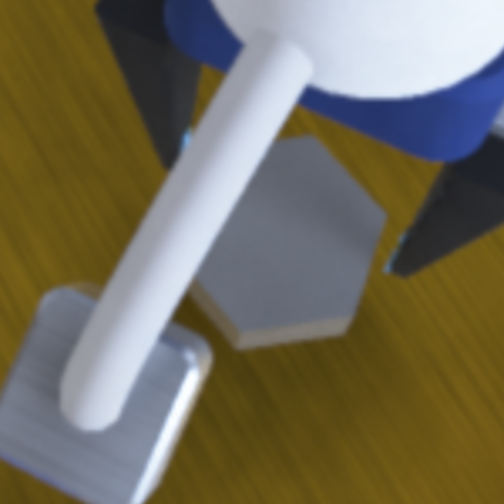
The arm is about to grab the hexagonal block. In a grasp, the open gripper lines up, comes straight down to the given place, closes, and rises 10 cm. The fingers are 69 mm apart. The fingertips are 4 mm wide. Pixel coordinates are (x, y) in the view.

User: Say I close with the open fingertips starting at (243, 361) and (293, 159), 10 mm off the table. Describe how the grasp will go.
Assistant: A finger hits the hexagonal block on the way in.
